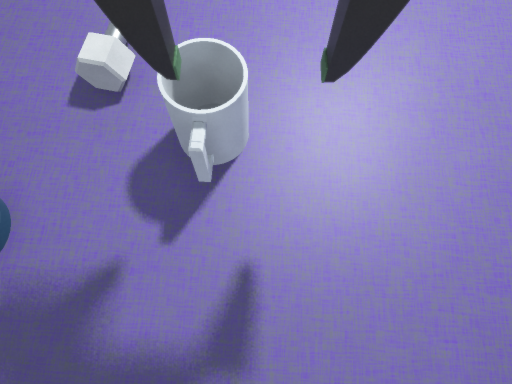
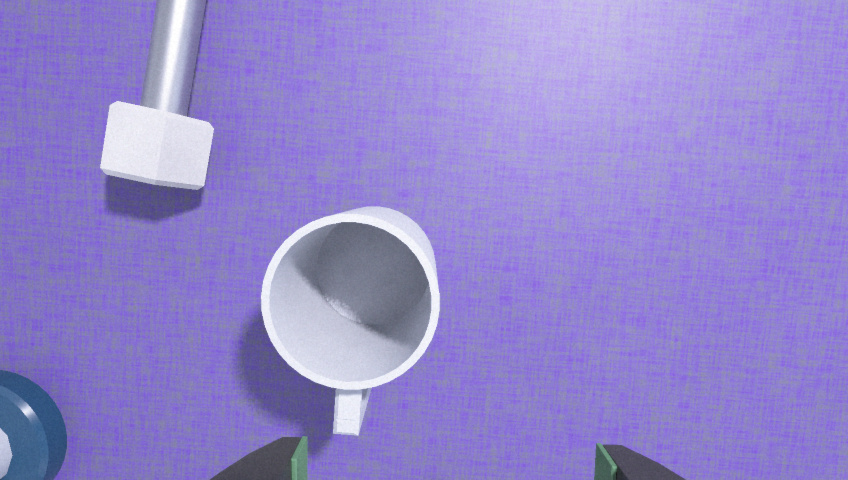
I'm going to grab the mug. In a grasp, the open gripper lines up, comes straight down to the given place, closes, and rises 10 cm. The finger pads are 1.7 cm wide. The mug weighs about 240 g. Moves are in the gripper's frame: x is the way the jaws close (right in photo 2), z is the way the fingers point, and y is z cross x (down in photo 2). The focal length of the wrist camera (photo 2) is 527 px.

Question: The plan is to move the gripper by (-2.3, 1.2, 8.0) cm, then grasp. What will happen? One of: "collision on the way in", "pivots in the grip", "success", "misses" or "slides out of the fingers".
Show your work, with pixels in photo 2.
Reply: Open fingertips: (296, 399) and (492, 404)
Their height above the table: 8.1 cm
Way in: clear.
The fingers overlap it by 1.0 cm from their tips.
Width at the pads: 1.5 cm
Once gripped, the pads press on it head-on.
Weight: about 240 g
Center of mass: (365, 291), 4.9 cm horizontally from the middle of where it's gripped
The pads can hold that.
Answer: success
